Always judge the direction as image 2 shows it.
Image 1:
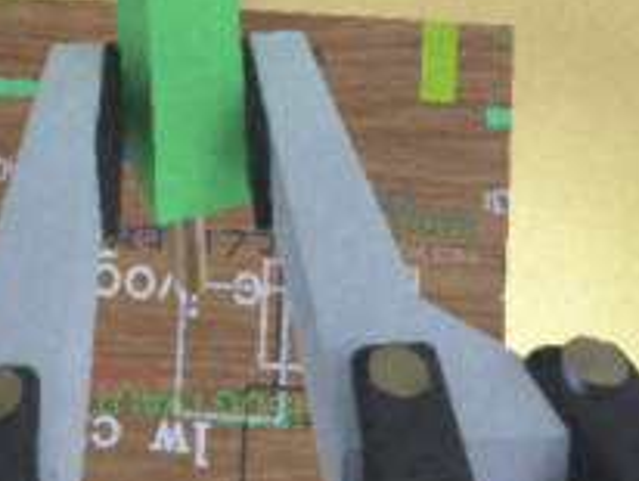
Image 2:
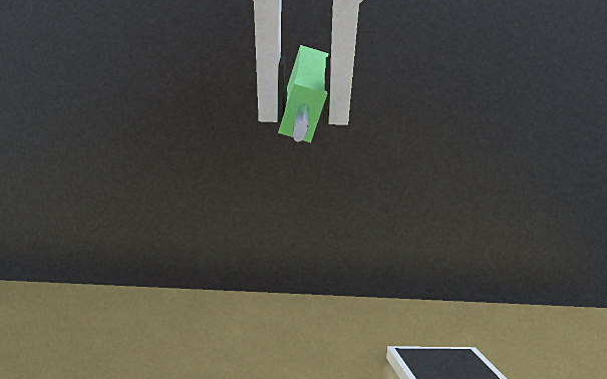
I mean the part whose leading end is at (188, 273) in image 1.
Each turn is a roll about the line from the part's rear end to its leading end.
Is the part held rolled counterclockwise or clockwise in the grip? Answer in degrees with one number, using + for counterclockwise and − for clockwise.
-16
